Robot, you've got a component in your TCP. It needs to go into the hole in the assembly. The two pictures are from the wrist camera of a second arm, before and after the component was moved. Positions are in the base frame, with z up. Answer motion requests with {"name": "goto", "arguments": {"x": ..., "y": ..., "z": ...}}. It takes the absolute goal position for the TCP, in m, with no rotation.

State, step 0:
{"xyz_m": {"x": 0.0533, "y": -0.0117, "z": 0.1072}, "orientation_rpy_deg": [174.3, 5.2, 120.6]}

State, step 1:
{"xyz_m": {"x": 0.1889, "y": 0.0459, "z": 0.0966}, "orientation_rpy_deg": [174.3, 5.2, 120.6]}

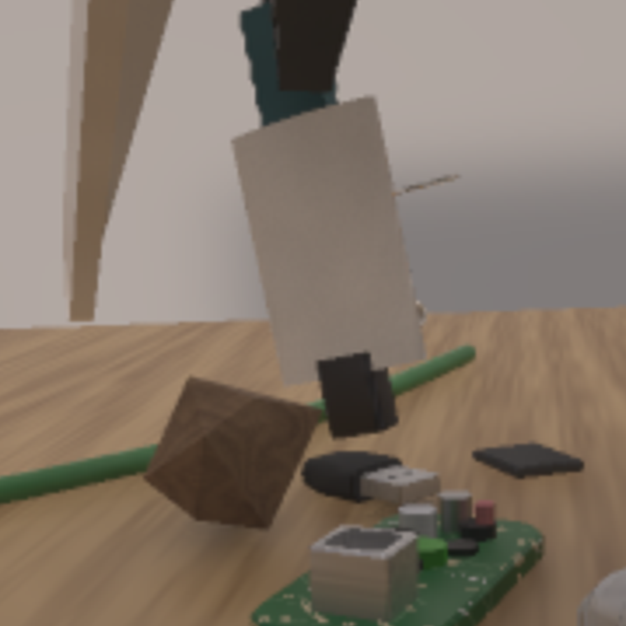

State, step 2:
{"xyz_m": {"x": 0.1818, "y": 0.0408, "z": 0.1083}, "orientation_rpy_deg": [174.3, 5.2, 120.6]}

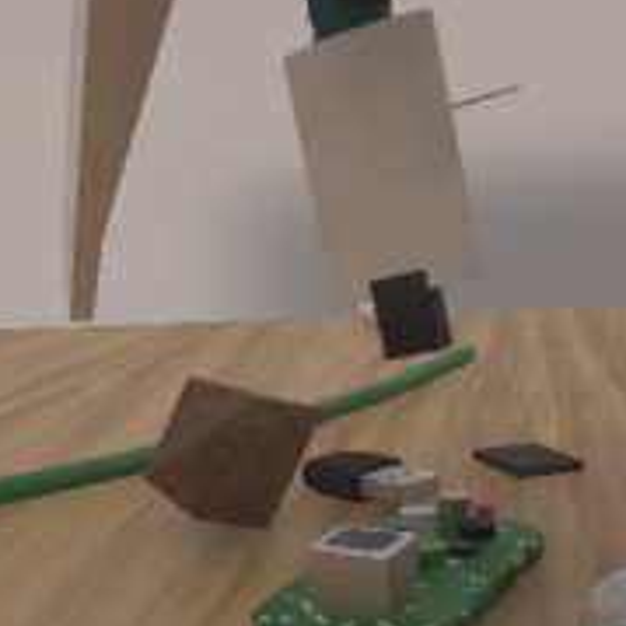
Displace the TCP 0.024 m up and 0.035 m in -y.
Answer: {"name": "goto", "arguments": {"x": 0.1818, "y": 0.0058, "z": 0.1323}}

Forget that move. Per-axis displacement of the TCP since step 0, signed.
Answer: {"x": 0.1285, "y": 0.0525, "z": 0.0011}
